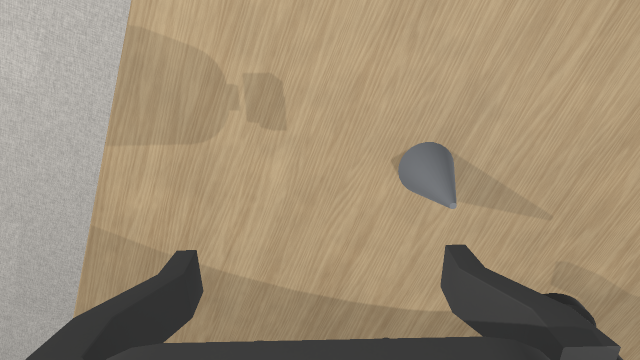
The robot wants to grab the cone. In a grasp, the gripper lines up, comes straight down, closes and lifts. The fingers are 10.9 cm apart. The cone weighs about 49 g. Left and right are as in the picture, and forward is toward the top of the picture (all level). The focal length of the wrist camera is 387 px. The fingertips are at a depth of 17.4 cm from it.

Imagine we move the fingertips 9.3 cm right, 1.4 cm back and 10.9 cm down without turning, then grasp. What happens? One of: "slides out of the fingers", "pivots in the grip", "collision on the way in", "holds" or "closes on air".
holds

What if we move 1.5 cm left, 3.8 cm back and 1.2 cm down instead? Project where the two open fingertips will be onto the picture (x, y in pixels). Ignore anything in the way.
(186, 318) and (397, 314)

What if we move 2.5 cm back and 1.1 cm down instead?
(212, 298) and (429, 294)
